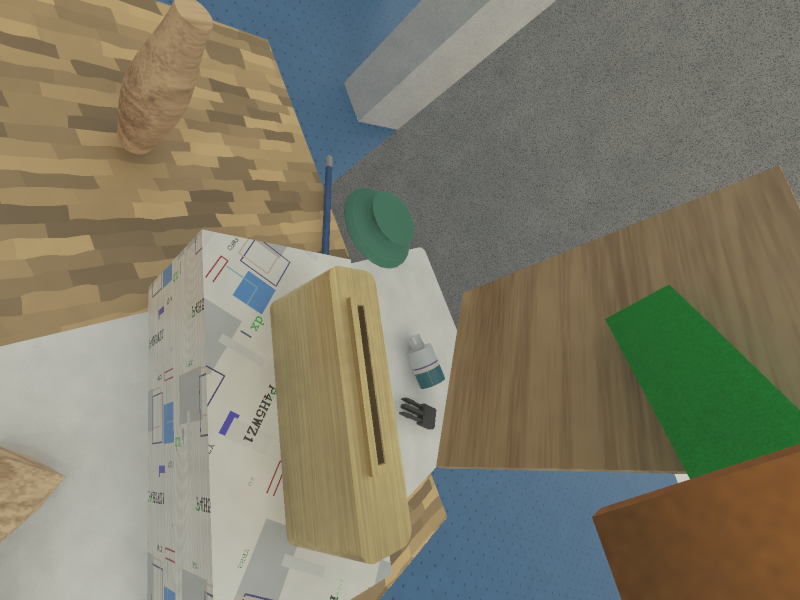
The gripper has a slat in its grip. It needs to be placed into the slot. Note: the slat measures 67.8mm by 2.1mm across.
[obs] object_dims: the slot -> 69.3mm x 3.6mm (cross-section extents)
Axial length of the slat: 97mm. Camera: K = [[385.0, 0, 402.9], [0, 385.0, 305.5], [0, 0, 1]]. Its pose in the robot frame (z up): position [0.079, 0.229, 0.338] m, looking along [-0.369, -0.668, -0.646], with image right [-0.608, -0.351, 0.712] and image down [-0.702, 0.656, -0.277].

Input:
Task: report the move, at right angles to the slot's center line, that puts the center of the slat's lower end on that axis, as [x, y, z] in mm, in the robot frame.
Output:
[2.4, -1.8, 0.0]

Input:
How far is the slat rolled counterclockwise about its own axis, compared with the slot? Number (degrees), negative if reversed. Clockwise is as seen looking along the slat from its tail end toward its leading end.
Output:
-27

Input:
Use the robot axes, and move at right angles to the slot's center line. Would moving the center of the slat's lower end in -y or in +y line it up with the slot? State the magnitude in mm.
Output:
-y, 2 mm

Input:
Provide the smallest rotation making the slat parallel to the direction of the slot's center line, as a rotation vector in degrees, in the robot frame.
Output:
[4, -4, 0]

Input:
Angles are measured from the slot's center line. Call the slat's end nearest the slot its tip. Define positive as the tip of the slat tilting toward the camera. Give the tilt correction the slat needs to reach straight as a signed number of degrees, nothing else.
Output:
5

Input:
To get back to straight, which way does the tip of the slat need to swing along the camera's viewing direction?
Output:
Toward the camera

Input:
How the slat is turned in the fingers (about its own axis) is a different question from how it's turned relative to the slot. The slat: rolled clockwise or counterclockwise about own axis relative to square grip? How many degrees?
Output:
counterclockwise, 5°

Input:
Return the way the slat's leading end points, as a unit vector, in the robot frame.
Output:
[-0.07, -0.06, -1.00]
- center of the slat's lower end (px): (452, 370)
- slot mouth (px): (370, 380)
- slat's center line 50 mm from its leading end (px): (587, 340)
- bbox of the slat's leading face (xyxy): [436, 294, 465, 465]
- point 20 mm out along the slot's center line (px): (403, 373)
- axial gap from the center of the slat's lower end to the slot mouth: 44 mm
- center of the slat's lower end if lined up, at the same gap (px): (450, 362)
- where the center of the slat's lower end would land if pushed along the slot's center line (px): (372, 387)
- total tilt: 5°
